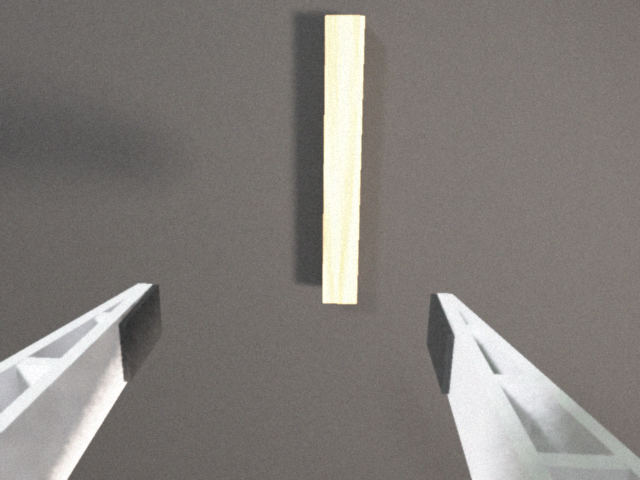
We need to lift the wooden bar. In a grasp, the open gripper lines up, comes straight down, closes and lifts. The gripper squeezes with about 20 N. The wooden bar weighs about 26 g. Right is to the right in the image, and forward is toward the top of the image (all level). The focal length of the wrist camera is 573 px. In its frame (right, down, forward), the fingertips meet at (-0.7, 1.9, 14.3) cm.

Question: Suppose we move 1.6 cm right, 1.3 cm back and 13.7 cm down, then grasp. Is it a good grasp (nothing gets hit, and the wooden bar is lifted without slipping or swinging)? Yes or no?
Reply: Yes

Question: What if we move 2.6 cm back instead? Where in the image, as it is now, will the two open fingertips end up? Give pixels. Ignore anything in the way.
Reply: (168, 400) and (422, 410)

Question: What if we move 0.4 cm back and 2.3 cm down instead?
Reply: (186, 289) and (415, 297)
